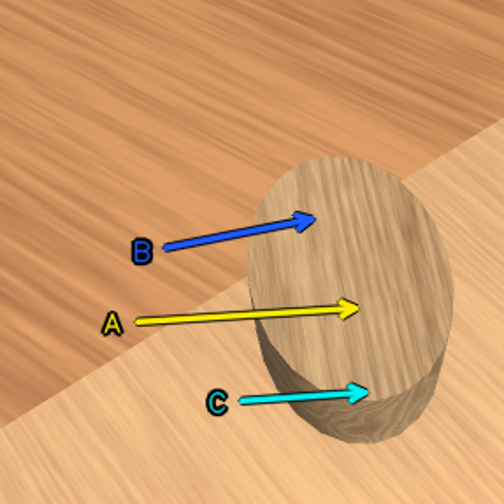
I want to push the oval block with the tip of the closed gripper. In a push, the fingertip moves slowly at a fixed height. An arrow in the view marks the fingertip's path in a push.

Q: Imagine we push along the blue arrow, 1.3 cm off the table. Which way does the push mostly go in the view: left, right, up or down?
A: right

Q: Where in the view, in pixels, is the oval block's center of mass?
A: (348, 292)

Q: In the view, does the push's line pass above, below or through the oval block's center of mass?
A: Above it

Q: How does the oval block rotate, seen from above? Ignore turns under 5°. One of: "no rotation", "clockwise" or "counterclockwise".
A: clockwise
